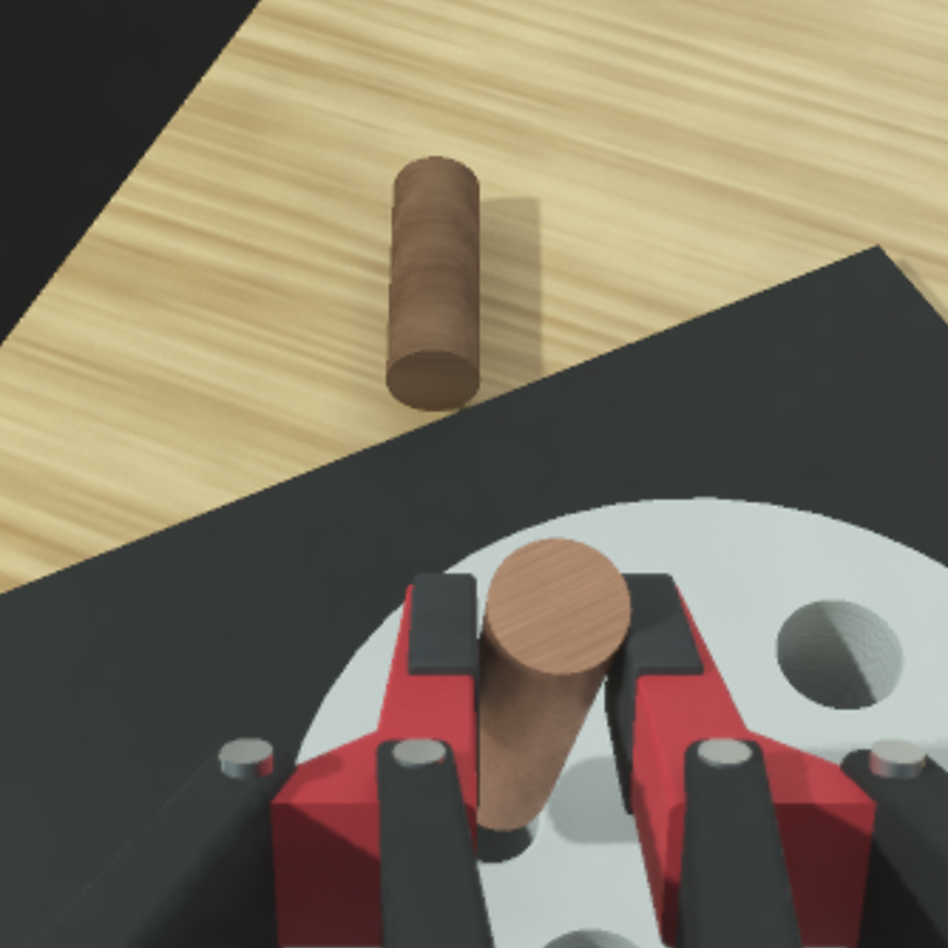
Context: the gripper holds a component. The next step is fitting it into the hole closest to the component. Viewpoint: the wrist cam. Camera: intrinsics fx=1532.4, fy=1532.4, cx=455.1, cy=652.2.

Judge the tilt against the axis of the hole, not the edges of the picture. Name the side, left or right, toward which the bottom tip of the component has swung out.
left
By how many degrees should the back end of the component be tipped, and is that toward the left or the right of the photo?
3°, toward the left.
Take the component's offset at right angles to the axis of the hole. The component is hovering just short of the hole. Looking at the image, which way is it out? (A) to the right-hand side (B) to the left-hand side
A
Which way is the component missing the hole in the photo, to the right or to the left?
It's missing it to the right.
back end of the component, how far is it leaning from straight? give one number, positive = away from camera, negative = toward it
-11°
